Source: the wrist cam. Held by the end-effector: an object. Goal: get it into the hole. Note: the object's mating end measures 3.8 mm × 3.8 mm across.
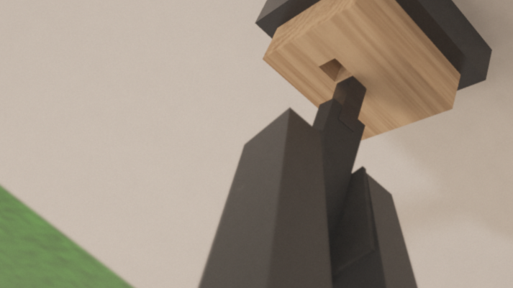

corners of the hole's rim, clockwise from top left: x=318, y=66, x=335, y=58, x=351, y=74, x=334, y=82
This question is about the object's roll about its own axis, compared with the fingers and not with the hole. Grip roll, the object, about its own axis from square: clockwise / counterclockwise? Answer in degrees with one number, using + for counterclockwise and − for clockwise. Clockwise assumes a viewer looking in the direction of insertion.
0
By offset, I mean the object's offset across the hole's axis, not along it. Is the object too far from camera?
Yes
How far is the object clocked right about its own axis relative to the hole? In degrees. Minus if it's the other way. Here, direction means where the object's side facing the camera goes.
0
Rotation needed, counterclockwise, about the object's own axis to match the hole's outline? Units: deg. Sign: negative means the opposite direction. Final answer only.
0
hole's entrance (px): x=334, y=70
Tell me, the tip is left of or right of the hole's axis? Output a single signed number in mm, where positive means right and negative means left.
3.7
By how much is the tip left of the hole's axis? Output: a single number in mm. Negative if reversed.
-3.7
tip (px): x=352, y=84
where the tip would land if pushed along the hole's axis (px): x=352, y=83
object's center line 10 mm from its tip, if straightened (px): x=336, y=128
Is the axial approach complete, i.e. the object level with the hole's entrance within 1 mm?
yes
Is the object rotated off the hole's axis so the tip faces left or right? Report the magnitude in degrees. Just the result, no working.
2° left
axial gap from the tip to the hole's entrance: 0.2 mm
